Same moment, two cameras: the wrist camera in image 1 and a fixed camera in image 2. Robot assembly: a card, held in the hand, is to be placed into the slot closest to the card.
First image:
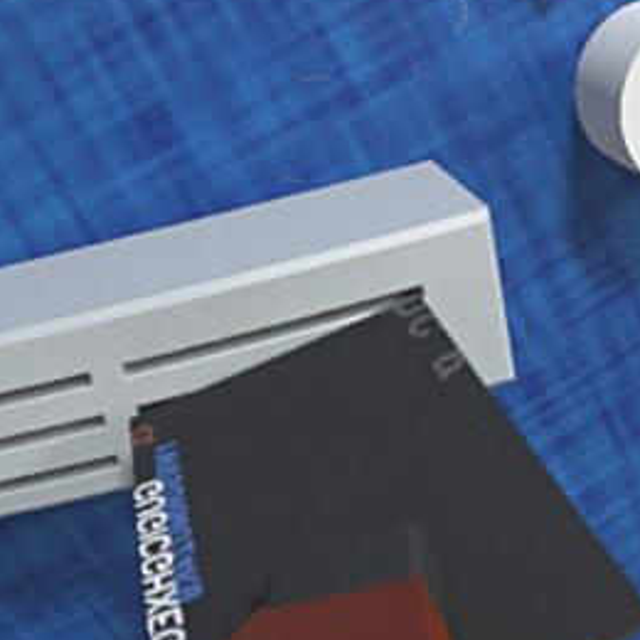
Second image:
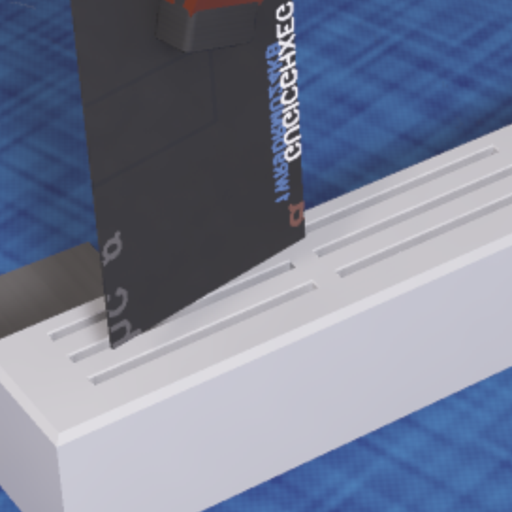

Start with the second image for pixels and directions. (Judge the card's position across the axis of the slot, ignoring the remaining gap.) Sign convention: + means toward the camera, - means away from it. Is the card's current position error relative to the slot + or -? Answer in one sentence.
The error is -.

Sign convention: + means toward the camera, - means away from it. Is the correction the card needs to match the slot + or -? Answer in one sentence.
The correction is +.

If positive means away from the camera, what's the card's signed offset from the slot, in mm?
+1 mm

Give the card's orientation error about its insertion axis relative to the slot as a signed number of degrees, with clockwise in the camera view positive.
-9.9°

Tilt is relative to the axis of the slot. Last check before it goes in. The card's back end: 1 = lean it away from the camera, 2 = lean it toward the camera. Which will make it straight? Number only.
2

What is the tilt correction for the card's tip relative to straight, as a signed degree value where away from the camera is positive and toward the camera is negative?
+2.3°

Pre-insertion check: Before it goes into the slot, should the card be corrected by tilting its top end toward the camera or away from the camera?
Its top end should be tilted 2.3° toward the camera.

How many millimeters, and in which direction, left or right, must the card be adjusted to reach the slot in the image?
2 mm, left

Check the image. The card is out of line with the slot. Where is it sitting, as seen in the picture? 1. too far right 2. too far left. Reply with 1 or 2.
1
